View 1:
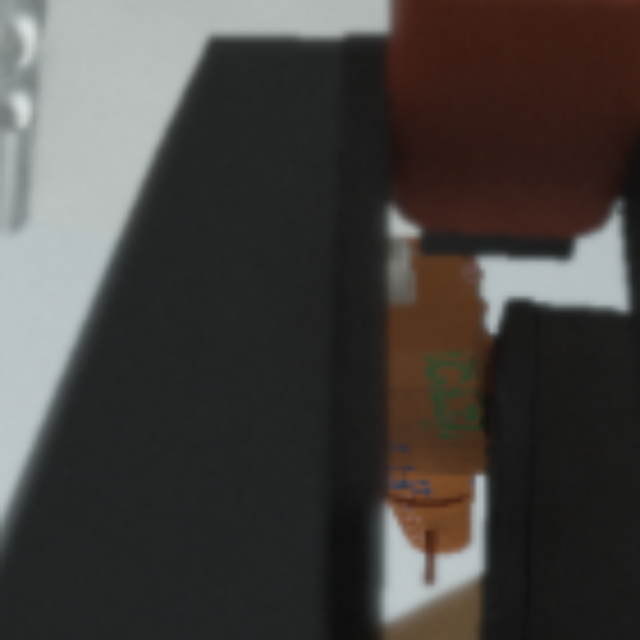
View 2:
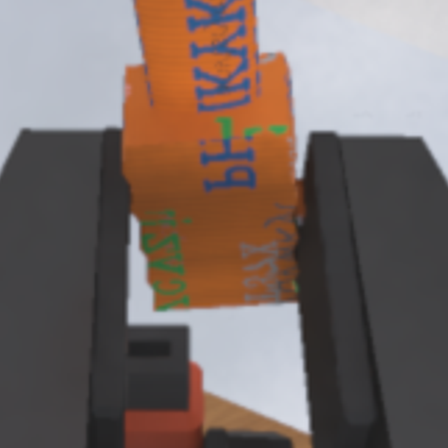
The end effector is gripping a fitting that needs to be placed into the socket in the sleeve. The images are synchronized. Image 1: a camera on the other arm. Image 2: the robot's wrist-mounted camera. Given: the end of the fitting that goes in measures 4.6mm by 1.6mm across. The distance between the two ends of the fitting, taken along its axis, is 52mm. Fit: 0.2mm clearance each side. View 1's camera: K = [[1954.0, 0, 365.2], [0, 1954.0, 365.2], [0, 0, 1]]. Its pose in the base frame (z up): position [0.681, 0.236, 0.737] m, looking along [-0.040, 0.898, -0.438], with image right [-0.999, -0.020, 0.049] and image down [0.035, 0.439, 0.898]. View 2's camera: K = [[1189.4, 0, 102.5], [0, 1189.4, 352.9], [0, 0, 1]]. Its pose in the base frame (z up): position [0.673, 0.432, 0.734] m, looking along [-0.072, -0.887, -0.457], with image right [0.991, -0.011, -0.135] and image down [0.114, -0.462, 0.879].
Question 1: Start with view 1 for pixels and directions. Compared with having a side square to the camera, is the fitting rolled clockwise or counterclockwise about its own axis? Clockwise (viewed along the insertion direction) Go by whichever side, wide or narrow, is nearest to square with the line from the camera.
counterclockwise
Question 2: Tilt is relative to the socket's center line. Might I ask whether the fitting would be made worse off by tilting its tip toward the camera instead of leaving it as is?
No
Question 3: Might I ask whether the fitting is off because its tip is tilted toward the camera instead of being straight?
No
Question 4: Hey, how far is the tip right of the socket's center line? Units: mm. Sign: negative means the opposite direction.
-7.6
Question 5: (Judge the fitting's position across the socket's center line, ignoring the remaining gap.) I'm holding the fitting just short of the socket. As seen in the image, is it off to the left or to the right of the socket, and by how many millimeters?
To the left, 7.6 mm
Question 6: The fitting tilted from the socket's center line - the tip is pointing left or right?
left
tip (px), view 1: (367, 251)
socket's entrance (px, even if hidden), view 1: (497, 211)
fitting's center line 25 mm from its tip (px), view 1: (408, 414)
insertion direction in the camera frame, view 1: [-0.02, -0.29, -0.96]
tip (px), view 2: (227, 300)
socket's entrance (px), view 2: (144, 348)
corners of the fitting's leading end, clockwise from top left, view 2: (201, 294), (252, 291), (253, 306), (202, 309)
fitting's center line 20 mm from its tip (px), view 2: (212, 162)
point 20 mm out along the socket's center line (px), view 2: (142, 202)
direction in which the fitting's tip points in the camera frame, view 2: [0.15, 0.49, 0.86]
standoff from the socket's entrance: 7.3 mm
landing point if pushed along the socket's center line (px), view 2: (223, 348)
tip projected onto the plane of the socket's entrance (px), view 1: (364, 205)
